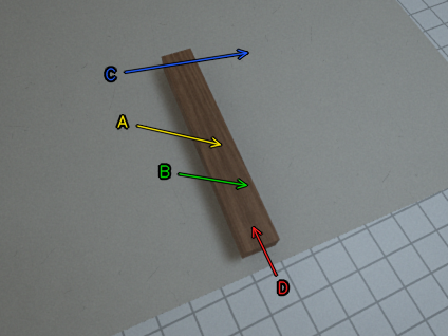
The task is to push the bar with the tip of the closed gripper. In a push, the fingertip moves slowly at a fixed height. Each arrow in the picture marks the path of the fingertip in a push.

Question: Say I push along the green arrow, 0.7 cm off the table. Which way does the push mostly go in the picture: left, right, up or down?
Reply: right

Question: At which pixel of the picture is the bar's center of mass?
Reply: (213, 143)

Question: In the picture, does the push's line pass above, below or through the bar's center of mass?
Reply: Below it

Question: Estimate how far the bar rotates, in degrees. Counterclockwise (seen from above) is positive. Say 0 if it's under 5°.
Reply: 19
